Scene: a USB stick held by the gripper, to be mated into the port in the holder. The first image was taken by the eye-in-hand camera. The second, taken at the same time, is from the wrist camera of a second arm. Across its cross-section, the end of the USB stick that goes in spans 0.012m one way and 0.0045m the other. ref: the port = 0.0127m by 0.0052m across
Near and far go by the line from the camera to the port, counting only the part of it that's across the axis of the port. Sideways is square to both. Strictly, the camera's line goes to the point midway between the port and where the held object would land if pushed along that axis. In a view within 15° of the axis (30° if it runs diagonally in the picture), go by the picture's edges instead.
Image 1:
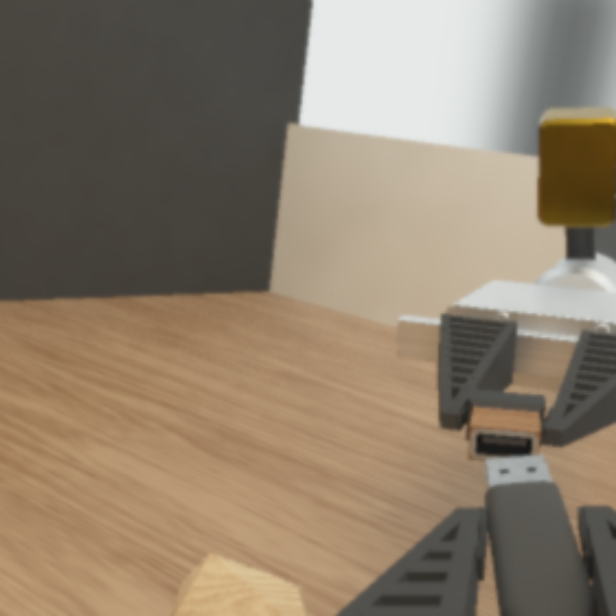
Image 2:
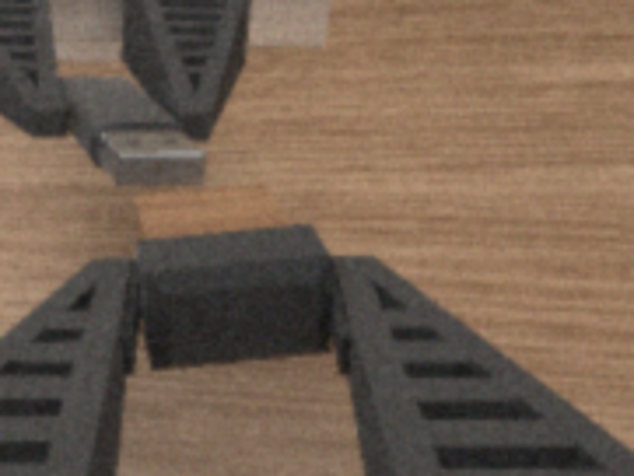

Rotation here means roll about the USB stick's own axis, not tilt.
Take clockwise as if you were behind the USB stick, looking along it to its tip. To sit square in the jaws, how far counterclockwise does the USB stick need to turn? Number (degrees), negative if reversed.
0
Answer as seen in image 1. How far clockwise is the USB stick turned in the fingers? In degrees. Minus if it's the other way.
0
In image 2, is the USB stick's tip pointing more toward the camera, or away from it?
toward
